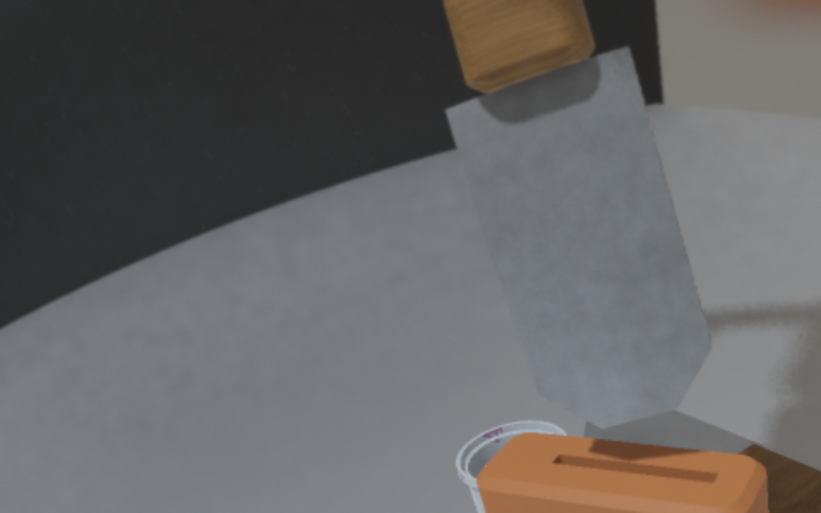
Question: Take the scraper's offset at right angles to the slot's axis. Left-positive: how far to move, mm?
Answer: 2 mm
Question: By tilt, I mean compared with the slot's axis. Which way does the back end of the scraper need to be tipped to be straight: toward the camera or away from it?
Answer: The back end needs to be tipped toward the camera.
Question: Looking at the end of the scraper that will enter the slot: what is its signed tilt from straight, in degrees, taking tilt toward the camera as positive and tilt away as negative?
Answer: 12°
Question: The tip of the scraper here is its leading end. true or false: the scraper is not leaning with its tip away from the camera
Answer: true
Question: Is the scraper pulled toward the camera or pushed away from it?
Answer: pulled
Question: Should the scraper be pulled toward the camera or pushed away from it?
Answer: pushed
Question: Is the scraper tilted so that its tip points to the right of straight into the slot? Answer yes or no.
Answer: yes
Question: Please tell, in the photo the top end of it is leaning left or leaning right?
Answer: left
